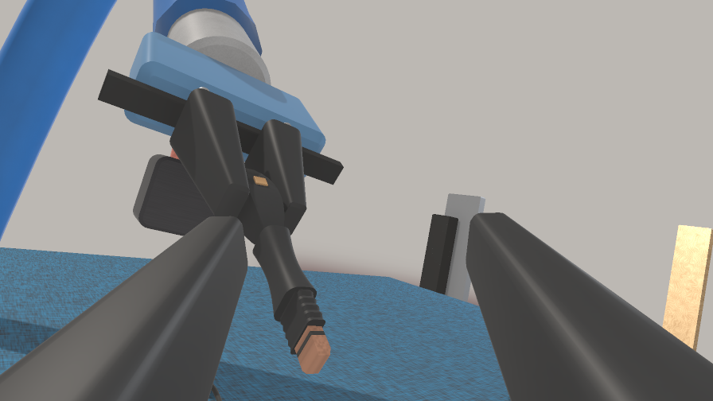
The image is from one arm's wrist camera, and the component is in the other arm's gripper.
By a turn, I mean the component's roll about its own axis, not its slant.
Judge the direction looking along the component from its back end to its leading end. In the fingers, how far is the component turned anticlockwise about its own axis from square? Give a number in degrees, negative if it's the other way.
-5
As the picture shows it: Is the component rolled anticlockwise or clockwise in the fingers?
Anticlockwise
